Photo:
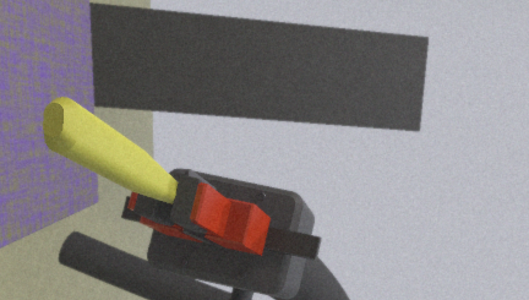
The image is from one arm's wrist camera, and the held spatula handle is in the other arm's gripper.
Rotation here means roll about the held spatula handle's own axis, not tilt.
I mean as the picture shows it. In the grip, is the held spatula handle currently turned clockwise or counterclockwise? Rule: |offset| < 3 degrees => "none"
Counterclockwise
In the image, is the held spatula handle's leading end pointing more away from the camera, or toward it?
Toward
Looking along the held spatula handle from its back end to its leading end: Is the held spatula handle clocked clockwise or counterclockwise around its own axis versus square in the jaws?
Clockwise
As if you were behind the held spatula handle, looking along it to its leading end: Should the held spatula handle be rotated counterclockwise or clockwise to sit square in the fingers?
Counterclockwise
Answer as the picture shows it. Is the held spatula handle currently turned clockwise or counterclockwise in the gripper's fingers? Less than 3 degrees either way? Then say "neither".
Counterclockwise
